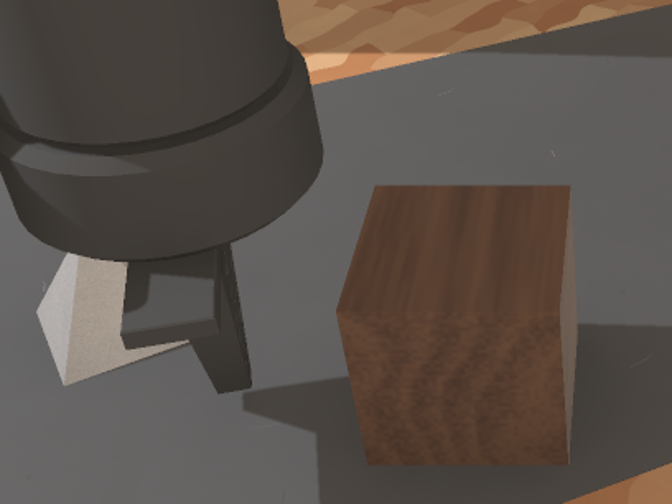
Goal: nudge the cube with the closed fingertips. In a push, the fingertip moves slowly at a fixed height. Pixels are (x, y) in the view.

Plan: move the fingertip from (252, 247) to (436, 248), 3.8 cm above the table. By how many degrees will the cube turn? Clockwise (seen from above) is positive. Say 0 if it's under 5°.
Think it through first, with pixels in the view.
In the view, it goes mostly right.
The center of mass is at (470, 323). Projected to the push's height, it's at (468, 303).
The push's line passes above the center of mass.
Pushing right, above the center of mass, turns it clockwise.
Answer: 22
